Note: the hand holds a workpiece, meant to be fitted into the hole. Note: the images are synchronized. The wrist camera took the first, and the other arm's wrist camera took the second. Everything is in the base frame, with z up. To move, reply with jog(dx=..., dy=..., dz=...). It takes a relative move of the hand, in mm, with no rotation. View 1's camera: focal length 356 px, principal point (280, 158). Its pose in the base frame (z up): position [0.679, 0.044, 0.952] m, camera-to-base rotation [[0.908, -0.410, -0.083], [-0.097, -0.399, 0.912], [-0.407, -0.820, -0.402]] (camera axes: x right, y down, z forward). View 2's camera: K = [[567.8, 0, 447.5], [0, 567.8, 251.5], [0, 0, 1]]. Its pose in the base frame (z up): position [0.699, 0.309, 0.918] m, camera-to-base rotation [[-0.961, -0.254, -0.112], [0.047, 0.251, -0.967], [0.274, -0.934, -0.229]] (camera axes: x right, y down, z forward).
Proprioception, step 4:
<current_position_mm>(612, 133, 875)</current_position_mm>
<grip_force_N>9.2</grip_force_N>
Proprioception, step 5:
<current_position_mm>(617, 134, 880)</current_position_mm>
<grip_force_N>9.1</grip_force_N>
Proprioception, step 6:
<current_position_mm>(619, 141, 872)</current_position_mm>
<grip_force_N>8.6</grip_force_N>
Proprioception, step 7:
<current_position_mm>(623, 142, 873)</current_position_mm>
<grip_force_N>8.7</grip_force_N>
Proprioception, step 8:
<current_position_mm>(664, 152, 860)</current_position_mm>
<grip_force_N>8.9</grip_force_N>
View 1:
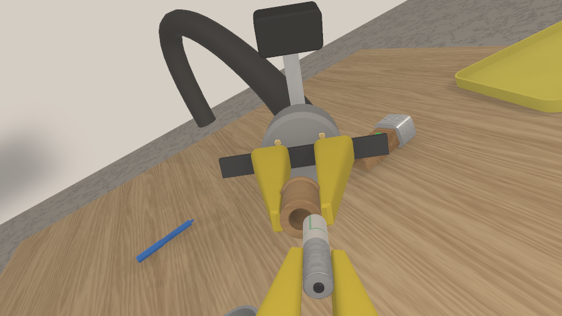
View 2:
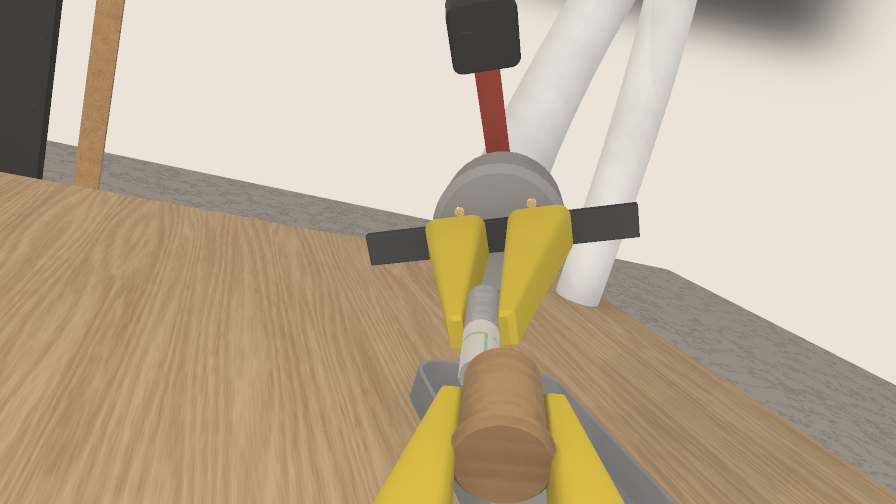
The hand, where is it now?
(664, 152, 860)
